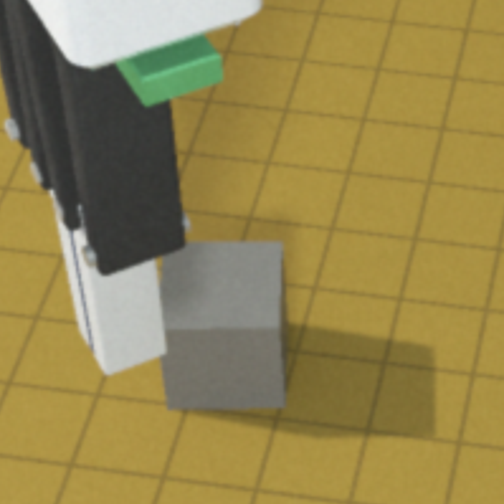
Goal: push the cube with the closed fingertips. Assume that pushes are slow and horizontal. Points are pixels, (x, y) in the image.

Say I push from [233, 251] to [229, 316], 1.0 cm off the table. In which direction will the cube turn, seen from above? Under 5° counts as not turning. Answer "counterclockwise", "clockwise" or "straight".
straight
